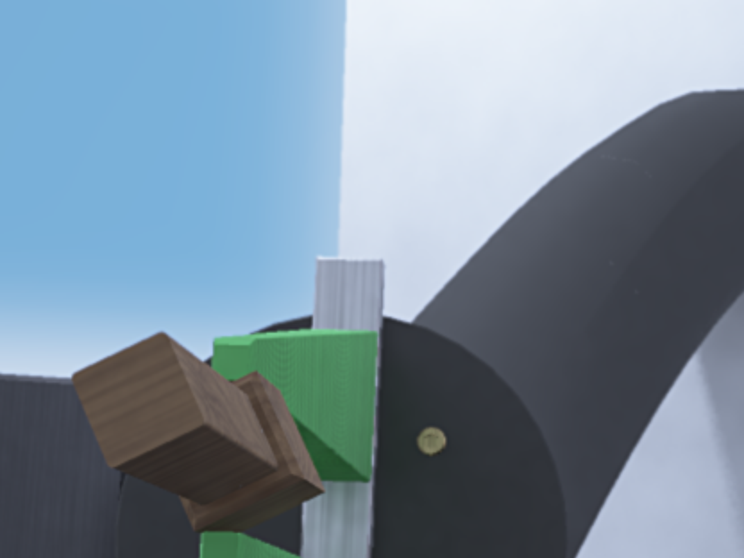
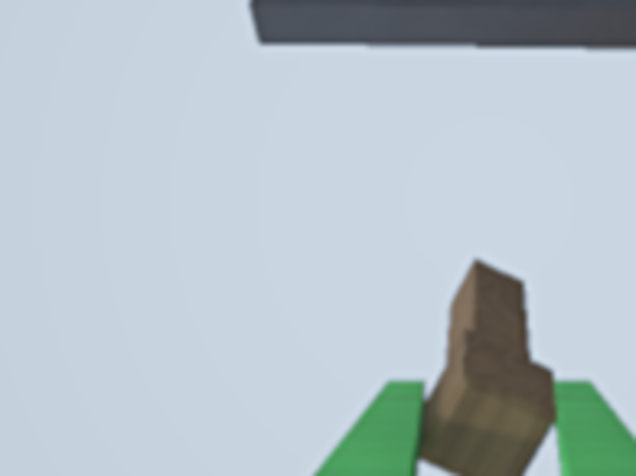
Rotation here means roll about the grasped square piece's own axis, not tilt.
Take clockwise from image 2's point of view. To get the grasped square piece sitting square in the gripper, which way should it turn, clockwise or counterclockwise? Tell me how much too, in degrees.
27° counterclockwise
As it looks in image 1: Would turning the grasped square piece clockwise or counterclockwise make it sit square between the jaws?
Clockwise
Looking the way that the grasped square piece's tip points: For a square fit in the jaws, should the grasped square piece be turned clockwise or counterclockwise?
Counterclockwise
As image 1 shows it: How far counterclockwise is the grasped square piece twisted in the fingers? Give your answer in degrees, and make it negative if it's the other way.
27
